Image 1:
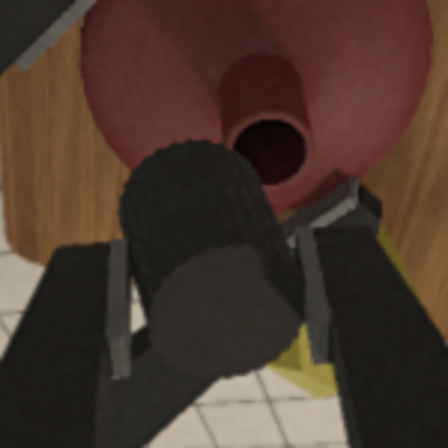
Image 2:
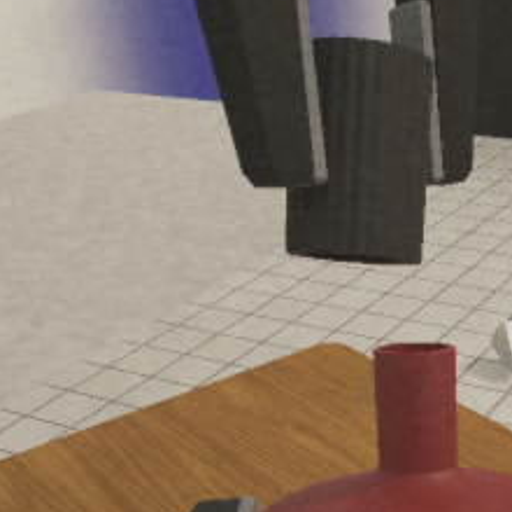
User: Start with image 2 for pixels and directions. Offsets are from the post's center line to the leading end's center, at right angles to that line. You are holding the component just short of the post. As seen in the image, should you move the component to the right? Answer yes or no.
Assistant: Yes

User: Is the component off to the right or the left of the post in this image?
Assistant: The left

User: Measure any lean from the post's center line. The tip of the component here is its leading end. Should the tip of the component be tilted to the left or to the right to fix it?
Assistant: The tip should be tilted to the right.

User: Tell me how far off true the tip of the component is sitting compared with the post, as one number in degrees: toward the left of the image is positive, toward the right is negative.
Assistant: 6°

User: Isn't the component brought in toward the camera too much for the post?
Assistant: Yes

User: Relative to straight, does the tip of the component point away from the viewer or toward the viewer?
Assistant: toward

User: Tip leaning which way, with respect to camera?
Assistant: Toward the camera.

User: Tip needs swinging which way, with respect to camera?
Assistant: Away from the camera.
